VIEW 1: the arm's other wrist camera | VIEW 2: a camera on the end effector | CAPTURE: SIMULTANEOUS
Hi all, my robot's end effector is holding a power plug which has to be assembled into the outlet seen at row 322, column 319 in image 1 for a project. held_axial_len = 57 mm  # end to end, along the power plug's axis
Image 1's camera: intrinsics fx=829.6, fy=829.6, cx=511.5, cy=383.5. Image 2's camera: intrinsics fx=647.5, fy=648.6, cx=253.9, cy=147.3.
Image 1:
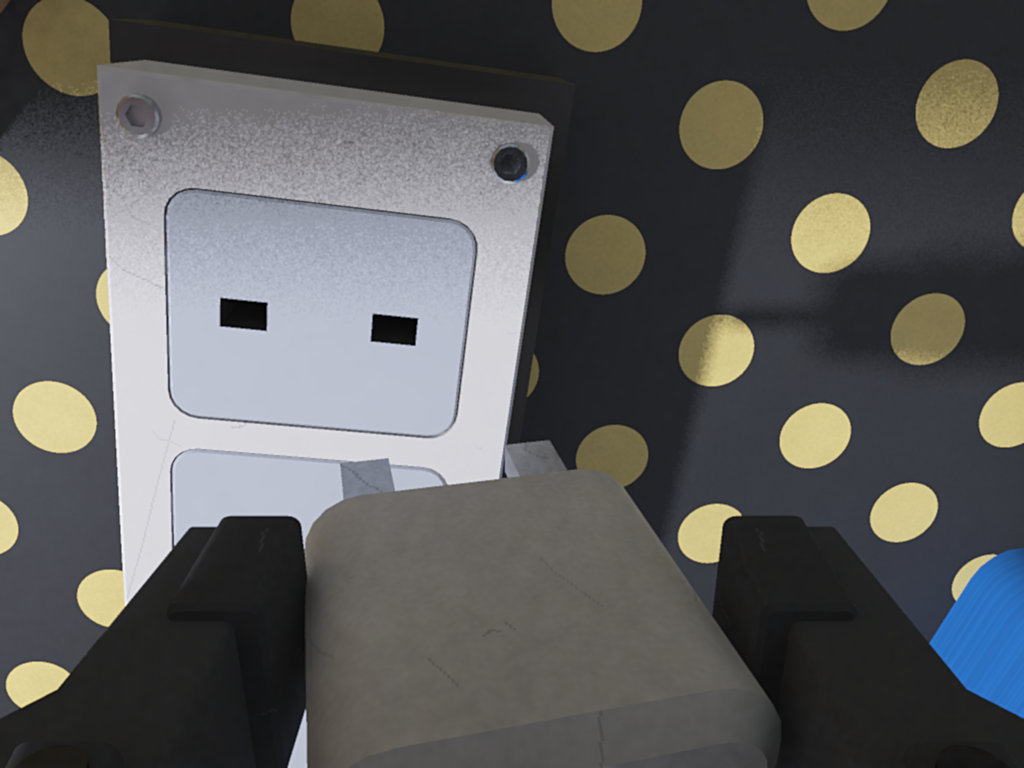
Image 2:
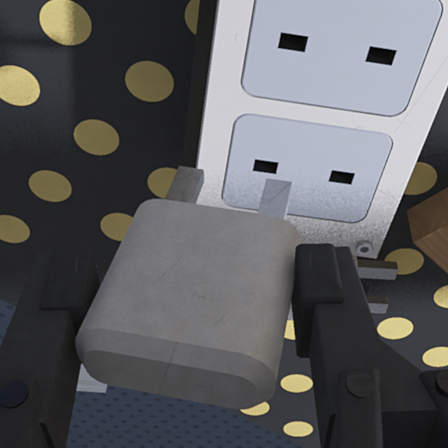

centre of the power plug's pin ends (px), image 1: (447, 462)
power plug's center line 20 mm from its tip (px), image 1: (475, 547)
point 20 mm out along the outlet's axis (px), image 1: (298, 373)
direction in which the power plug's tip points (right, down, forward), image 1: [-0.23, -0.40, 0.89]
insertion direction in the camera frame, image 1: [-0.08, -0.39, 0.92]
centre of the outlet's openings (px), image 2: (303, 172)
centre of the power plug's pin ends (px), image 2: (235, 178)
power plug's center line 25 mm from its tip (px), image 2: (211, 252)
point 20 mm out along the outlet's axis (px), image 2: (305, 222)
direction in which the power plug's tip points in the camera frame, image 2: [0.19, -0.60, 0.77]
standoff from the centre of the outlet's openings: 19.3 mm
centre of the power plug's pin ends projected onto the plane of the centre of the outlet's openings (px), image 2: (239, 130)
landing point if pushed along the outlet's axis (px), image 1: (446, 403)

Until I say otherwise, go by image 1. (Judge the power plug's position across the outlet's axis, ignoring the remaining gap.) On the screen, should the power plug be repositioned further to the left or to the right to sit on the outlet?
It should be repositioned further to the left.

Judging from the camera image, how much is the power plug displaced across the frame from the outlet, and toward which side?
20.9 mm toward the right

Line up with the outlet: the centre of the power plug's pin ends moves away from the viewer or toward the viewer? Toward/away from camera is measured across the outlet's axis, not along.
toward

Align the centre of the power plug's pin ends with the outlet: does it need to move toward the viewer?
yes

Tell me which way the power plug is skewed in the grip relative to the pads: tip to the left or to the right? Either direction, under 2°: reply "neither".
left

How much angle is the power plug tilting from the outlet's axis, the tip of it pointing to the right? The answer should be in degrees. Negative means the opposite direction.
-9

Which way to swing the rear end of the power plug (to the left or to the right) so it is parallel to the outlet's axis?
left

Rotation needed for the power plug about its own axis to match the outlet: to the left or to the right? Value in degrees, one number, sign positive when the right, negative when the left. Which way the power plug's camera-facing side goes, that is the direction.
8

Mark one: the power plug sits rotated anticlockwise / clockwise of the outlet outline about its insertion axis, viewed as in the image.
anticlockwise
